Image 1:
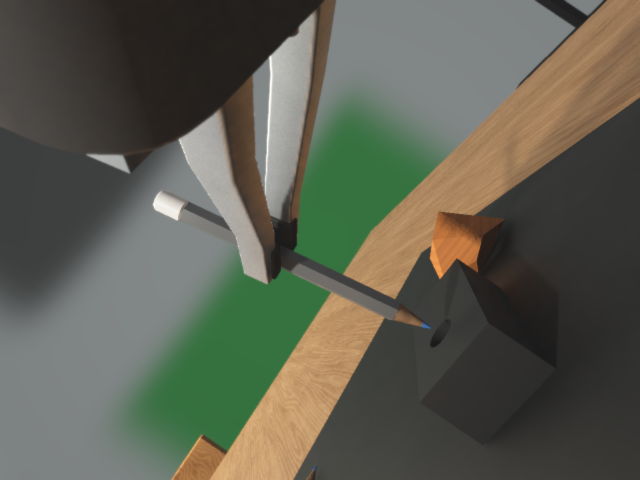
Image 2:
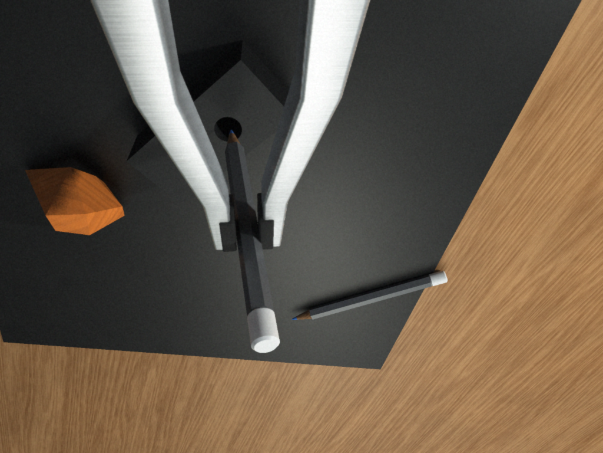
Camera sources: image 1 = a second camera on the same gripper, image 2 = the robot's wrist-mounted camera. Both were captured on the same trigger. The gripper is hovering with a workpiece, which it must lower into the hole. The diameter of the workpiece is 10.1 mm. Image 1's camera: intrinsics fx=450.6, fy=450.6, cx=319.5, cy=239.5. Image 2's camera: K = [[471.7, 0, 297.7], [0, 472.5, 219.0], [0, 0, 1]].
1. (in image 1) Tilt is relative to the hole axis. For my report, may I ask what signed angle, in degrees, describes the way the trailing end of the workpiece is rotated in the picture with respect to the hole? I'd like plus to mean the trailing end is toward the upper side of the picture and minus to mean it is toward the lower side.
-8.9°

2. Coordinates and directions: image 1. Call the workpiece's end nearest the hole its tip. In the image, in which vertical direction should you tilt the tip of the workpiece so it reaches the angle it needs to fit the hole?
Down

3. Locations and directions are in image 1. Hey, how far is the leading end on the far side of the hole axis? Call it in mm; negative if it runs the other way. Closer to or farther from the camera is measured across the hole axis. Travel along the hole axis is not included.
-3

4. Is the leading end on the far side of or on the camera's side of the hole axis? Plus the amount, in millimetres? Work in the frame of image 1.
3 mm to the camera's side

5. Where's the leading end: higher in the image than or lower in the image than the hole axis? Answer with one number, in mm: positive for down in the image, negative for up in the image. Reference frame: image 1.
1

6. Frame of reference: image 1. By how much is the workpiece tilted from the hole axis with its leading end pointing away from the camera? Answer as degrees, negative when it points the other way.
0.0
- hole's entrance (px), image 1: (440, 333)
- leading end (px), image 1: (430, 327)
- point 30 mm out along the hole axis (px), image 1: (386, 296)
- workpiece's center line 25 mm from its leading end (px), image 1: (380, 303)
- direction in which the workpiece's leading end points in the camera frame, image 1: [0.90, 0.43, -0.01]
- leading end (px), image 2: (231, 130)
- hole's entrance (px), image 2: (228, 129)
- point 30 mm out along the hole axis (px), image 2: (224, 157)
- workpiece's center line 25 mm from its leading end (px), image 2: (235, 157)
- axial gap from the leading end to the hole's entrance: 6 mm
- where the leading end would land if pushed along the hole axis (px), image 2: (231, 125)
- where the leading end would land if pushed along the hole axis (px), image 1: (441, 335)

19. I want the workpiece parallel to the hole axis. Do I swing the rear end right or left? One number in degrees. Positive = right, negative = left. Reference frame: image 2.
-8.2

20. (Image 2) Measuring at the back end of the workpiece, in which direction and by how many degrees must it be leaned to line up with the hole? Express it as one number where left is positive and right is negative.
+8.2°
